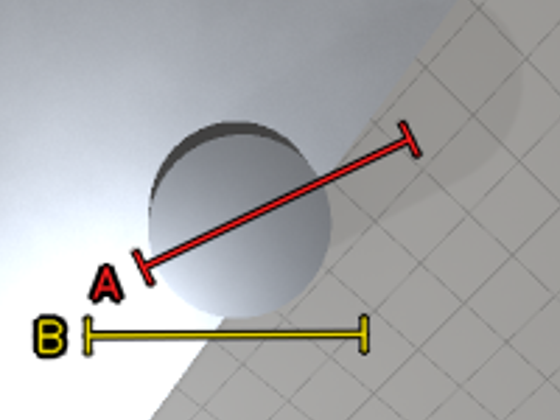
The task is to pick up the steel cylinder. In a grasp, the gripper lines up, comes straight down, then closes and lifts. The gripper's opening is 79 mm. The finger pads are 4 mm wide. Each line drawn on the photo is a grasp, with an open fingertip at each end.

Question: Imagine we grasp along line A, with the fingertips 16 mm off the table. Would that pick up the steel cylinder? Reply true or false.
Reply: true
